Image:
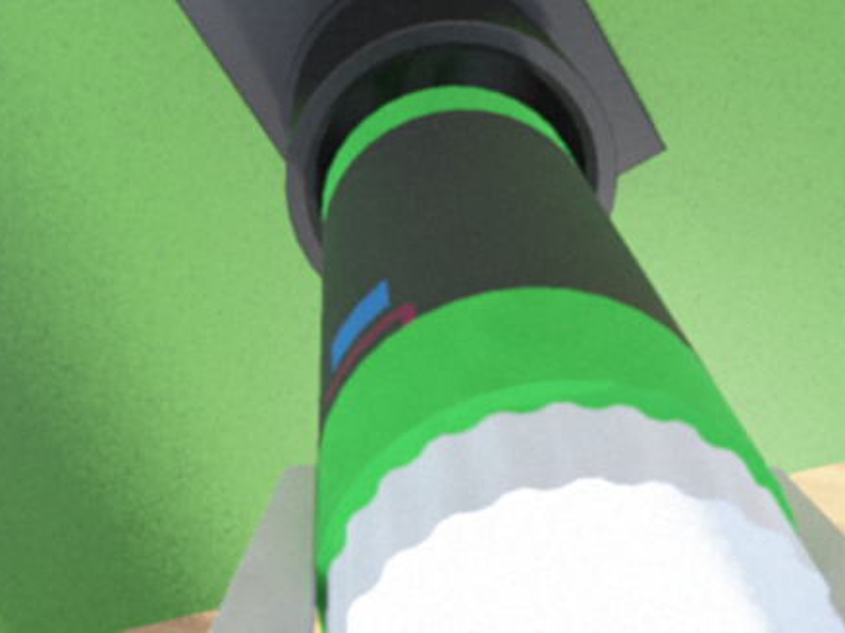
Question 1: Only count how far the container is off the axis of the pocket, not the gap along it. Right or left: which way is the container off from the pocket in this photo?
It's off to the left.
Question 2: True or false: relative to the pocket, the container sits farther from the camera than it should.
True
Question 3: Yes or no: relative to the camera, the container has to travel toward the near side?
Yes
